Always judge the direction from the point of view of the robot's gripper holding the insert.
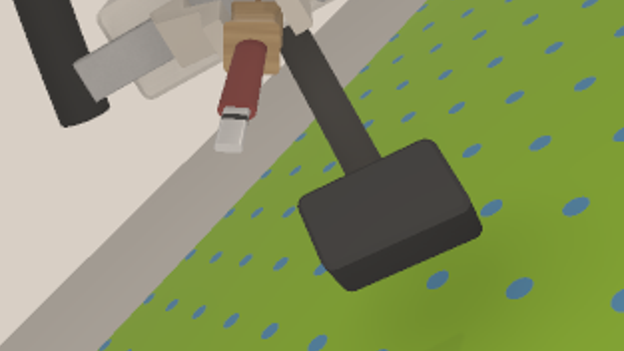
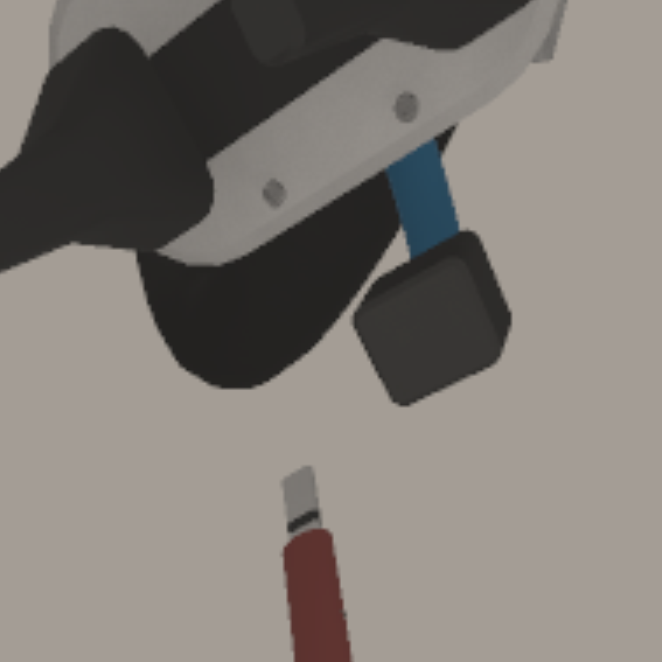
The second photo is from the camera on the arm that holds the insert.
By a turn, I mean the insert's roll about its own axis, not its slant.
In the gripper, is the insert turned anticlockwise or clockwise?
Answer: Anticlockwise
